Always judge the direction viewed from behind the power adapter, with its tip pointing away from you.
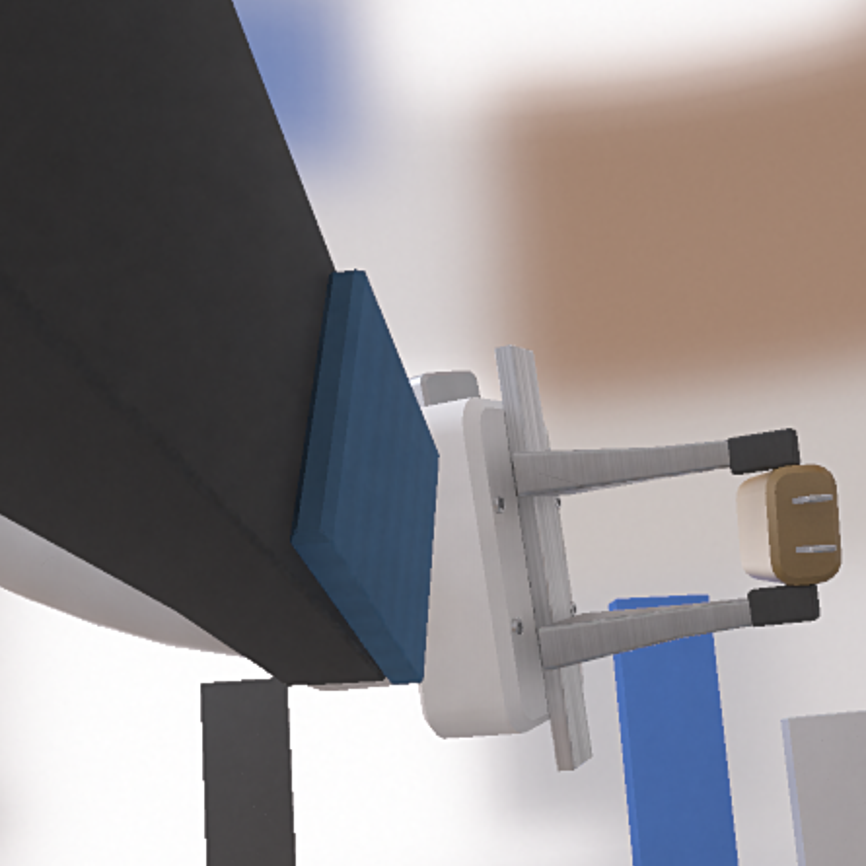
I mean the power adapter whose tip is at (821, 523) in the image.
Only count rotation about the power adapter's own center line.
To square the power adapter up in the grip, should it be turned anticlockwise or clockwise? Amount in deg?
3 deg clockwise
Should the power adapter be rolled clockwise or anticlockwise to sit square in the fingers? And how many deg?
3 deg clockwise
